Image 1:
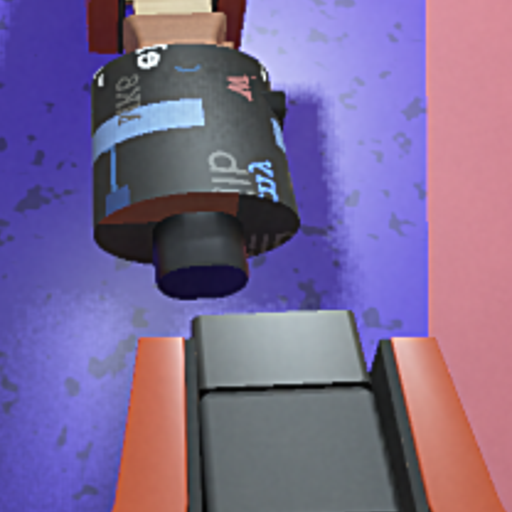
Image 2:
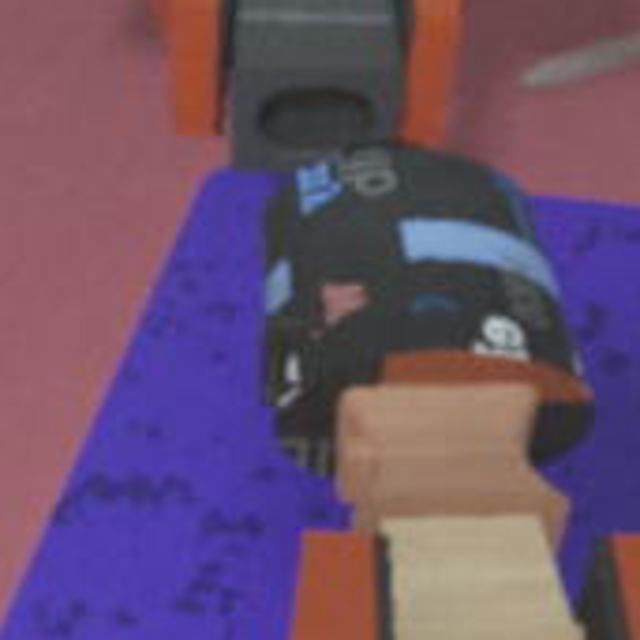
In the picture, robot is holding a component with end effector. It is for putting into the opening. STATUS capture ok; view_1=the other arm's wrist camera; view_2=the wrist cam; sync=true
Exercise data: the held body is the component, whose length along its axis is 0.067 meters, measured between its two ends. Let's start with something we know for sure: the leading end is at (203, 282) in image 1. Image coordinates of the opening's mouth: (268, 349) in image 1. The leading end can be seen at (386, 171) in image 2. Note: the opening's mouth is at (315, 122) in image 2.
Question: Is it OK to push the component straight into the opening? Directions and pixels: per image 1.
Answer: No. Tilt the component's back end 5 degrees away from the viewer, pivoting on its leading end. Move the component 7.2 mm to the right and 2.0 mm away from the viewer. Then push it straight in.
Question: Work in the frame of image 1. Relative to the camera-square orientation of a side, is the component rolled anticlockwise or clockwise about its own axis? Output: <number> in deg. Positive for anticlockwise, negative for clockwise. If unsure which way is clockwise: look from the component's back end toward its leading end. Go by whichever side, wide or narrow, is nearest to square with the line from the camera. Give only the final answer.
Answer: 6
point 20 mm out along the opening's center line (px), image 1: (248, 221)
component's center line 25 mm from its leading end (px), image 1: (186, 135)
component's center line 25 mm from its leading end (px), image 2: (418, 335)
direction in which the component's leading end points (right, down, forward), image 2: [-0.07, -0.57, 0.82]
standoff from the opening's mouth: 9.2 mm
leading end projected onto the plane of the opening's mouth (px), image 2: (379, 116)
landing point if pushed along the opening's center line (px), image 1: (209, 346)
